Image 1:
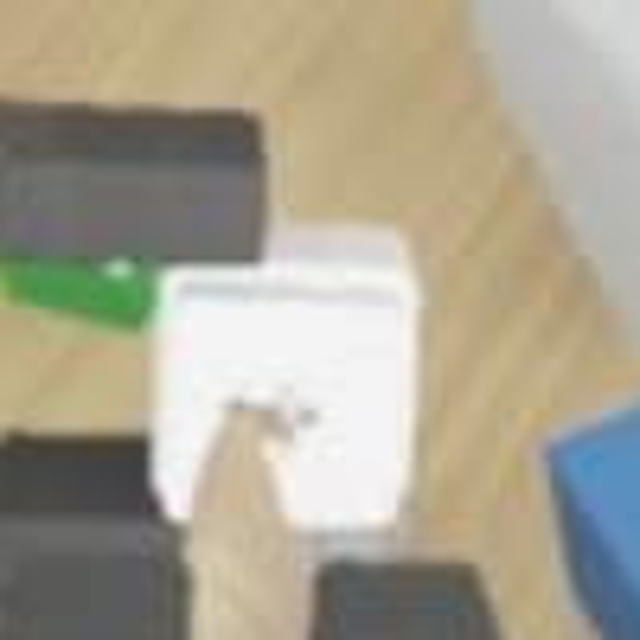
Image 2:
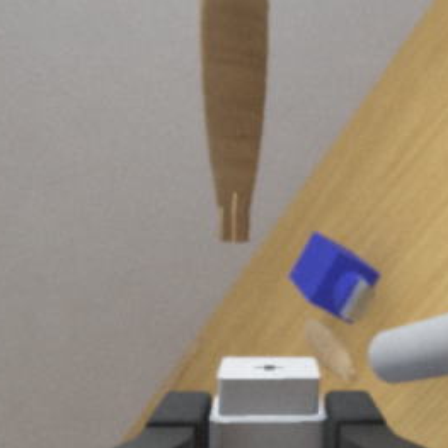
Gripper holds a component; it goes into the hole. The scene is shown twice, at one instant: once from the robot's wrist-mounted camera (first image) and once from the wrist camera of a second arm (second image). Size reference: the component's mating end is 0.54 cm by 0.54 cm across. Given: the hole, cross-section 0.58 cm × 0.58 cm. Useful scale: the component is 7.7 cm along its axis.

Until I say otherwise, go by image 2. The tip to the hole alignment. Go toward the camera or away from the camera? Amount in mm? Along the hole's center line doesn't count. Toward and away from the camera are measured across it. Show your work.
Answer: Image 2: tip at (234, 241), hole at (269, 367)
Image 1: tip at (250, 425), hole at (285, 414)
Let g be the gap along the axis, d the offset away from image 2's camera, and s the offset to the right in image 2
s ≈ -7.1 mm
In image 2 it looks 24.3 mm out along the axis: 0.98 g + 0.21 d = 24.3
In image 1 it looks -2.6 mm across the axis (right is positive): 1.0 d - 0.03 s = -2.6
Solving: g = 25.4 mm, d = -2.8 mm
Answer: Away, 2.8 mm
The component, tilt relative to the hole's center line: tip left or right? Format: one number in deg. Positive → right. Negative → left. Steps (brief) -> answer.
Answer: Tip at (234, 241)
30 mm back along its center line: (234, 82)
If it were straight, that would be at (234, 82)
The difference has a component of 0.3 px left
At about 5.44 px/mm, that's 0.3 / 5.44 = 0.1 mm
Its back end leans asin(0.1 / 30) = 0° that way
Answer: 0
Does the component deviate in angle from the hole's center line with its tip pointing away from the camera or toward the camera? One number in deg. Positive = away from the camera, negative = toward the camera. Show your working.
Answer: If it were straight, the component would be seen about 88° from end-on
It's seen about 88° from end-on
Its back end leans 88 - 88 = 0°
Answer: 0
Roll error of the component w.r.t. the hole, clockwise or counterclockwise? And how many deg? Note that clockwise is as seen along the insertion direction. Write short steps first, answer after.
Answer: Across its tip, its midline runs from (221, 241) to (246, 242)
Matched to the hole, that would run from (219, 241) to (248, 242)
So it's rolled about 29° counterclockwise
Answer: Counterclockwise, 29°
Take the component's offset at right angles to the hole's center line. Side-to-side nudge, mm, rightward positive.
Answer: 7.1 mm
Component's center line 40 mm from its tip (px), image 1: (247, 622)
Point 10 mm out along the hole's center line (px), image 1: (285, 451)
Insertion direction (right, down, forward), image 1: [-0.15, -0.24, 0.96]
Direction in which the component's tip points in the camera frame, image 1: [-0.15, -0.24, 0.96]
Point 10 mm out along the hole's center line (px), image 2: (269, 318)
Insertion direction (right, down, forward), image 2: [-0.03, 0.99, 0.13]
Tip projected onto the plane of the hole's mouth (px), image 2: (233, 370)
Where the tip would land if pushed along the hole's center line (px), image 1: (253, 334)
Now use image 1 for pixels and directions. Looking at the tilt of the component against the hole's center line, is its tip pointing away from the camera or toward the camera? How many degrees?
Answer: 0°
